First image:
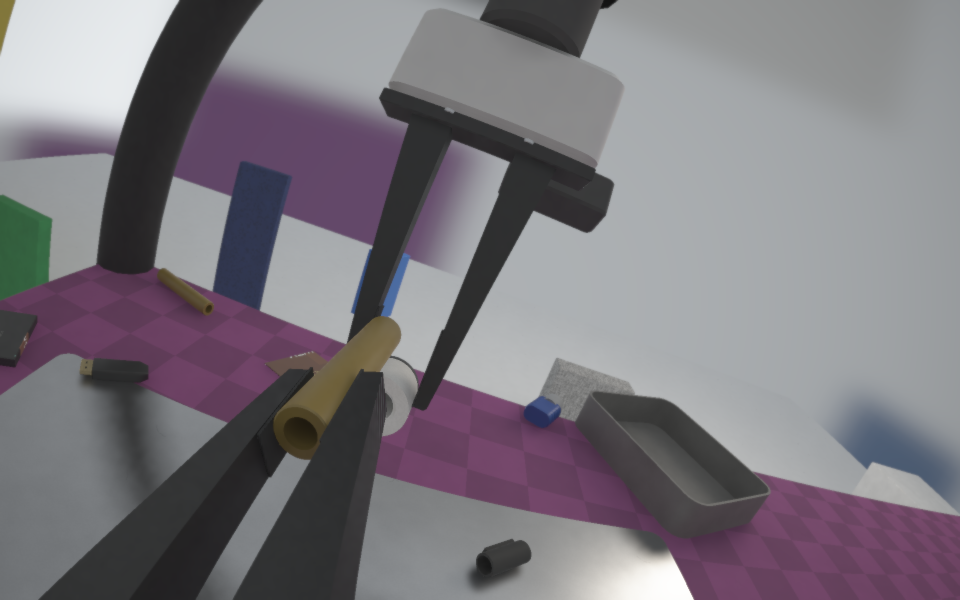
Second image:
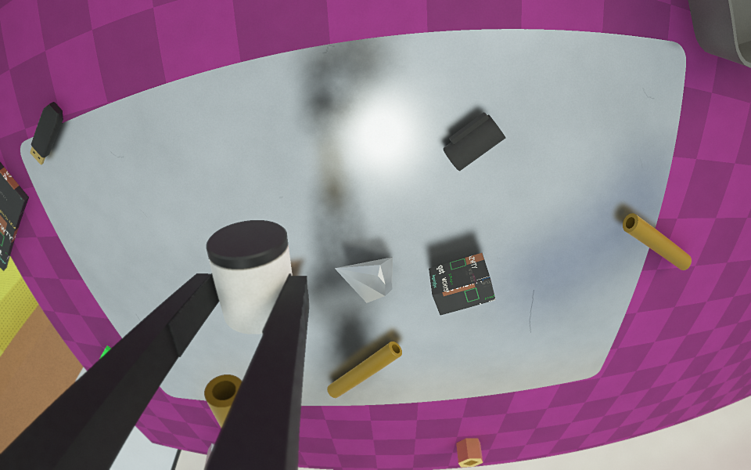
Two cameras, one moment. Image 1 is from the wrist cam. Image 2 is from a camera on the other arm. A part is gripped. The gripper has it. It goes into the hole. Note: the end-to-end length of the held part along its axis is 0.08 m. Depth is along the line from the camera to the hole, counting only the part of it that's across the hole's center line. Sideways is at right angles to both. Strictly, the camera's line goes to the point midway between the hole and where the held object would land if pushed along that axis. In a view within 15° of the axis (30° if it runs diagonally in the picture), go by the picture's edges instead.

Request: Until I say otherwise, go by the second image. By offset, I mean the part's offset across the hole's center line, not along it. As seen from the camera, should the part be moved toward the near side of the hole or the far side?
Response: far
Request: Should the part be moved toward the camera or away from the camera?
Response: away from the camera
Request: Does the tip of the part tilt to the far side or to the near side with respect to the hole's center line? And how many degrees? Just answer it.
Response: 2° to the near side
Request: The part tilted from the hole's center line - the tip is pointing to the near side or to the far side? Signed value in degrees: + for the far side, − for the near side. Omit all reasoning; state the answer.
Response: -2
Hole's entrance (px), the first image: (375, 406)
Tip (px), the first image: (383, 333)
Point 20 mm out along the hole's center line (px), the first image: (363, 426)
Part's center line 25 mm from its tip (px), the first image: (365, 354)
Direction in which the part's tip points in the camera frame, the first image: [0.03, -0.20, 0.98]
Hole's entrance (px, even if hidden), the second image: (259, 309)
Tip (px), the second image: (224, 390)
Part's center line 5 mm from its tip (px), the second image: (228, 399)
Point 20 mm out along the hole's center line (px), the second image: (269, 349)
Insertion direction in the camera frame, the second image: [0.00, -0.89, -0.46]
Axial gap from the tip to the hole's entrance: 7.9 mm
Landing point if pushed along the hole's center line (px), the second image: (217, 373)
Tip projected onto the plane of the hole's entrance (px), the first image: (388, 329)
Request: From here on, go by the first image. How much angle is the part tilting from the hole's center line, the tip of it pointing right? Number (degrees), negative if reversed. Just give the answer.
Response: +1
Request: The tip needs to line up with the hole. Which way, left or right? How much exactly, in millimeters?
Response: 6.5 mm left
